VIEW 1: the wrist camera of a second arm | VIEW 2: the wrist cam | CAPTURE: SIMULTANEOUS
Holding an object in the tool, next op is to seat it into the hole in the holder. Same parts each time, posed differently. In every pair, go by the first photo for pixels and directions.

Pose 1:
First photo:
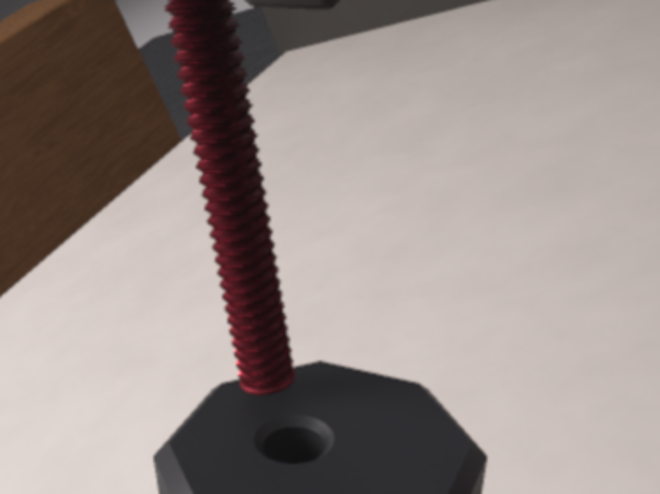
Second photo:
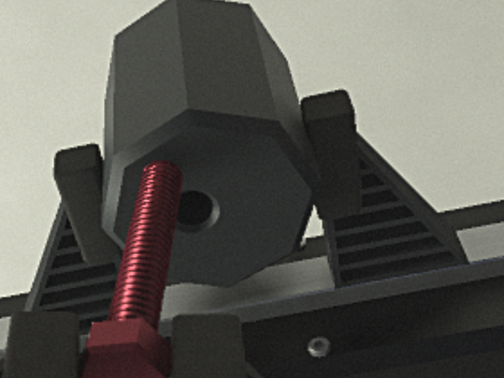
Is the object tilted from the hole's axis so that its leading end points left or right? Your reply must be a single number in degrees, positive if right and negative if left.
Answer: 7
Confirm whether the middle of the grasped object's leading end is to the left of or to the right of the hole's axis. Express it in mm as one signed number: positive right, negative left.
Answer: -3
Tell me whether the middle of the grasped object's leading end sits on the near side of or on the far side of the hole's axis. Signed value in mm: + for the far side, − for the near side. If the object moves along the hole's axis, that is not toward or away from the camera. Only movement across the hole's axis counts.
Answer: 11
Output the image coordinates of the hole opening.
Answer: (293, 438)

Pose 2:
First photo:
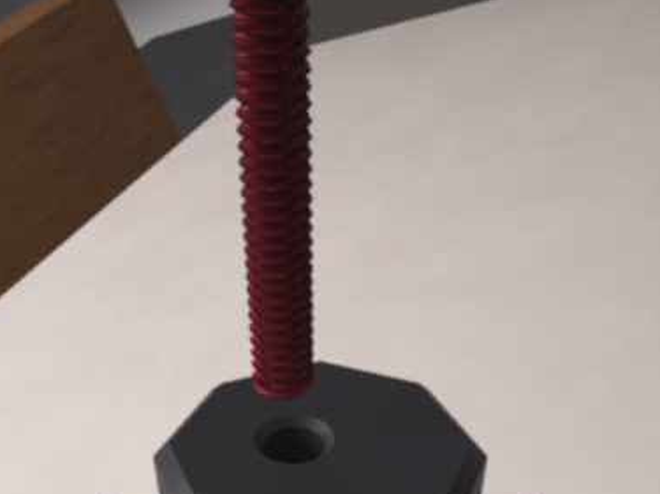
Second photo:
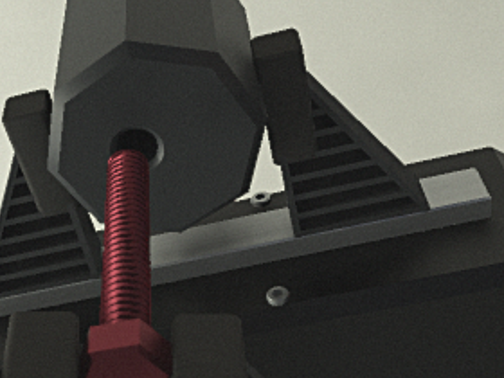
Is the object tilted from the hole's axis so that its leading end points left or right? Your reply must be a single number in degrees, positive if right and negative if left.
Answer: 0
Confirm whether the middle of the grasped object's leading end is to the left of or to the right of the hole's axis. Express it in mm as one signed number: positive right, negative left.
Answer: -1
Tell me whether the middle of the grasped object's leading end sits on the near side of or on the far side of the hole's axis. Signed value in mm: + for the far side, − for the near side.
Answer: 2
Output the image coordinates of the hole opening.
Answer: (293, 438)

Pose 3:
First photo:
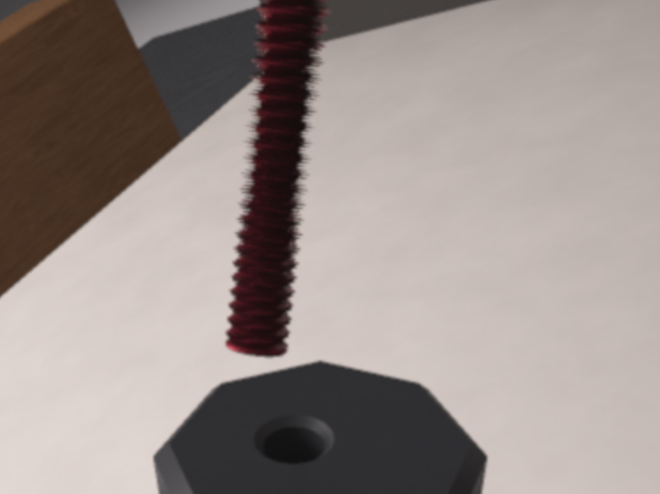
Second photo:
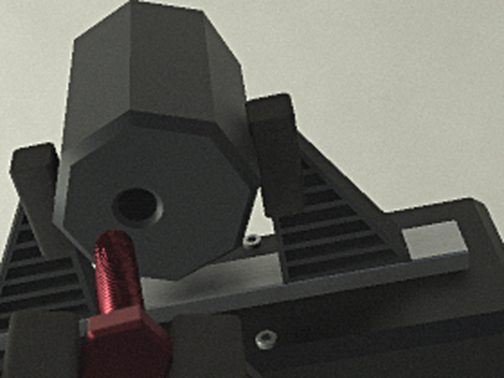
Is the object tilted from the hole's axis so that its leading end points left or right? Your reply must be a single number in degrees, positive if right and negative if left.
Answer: -9
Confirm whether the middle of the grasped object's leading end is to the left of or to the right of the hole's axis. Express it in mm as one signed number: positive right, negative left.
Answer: -4
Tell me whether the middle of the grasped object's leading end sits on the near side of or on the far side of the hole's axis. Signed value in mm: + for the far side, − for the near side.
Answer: 1
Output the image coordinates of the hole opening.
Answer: (293, 438)
